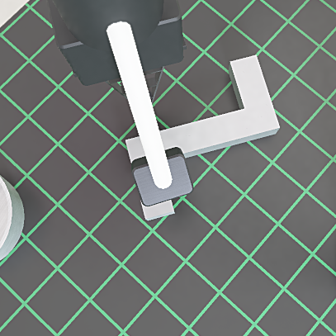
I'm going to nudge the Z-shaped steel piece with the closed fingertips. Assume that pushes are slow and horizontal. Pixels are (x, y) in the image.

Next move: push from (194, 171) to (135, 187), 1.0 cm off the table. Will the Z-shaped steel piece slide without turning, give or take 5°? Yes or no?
No
